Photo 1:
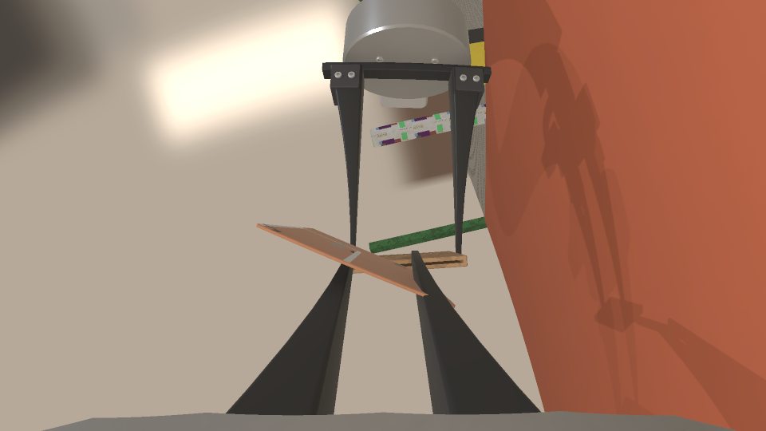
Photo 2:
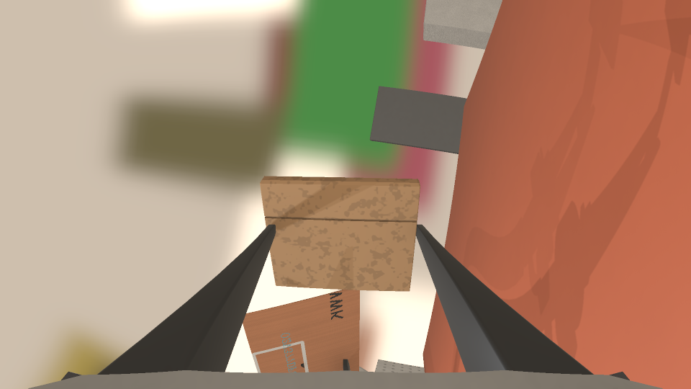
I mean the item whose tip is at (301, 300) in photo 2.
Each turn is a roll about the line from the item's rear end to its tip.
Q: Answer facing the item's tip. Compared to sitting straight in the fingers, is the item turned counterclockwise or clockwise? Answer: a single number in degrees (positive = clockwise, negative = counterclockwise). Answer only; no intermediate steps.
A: -23
